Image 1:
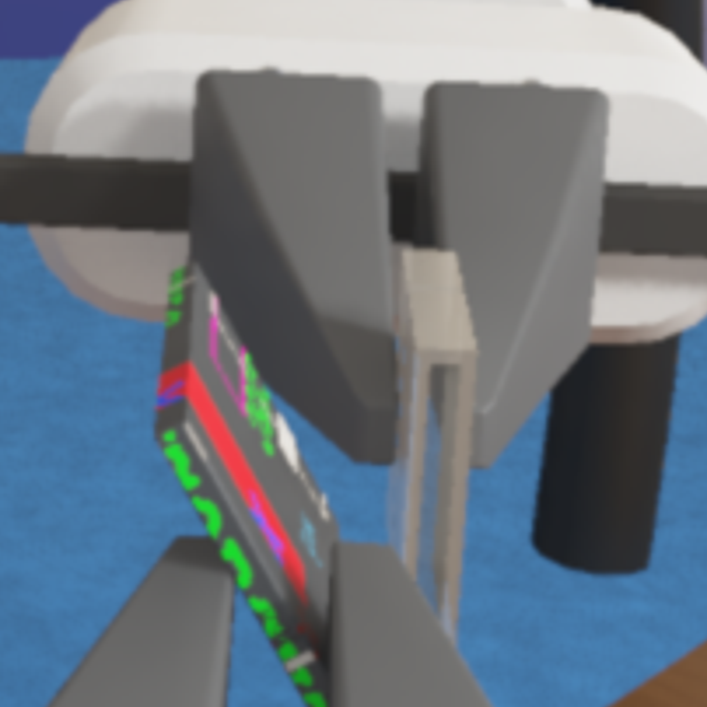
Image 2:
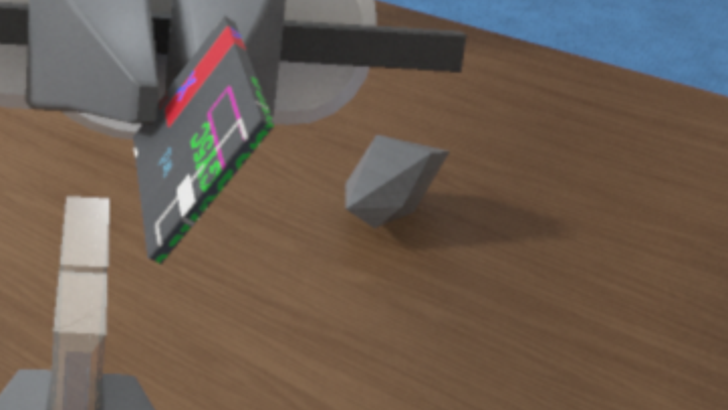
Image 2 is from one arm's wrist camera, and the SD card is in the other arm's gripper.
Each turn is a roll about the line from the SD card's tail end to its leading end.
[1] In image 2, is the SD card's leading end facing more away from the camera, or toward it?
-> toward
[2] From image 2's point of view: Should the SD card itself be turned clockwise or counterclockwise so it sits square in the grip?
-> counterclockwise
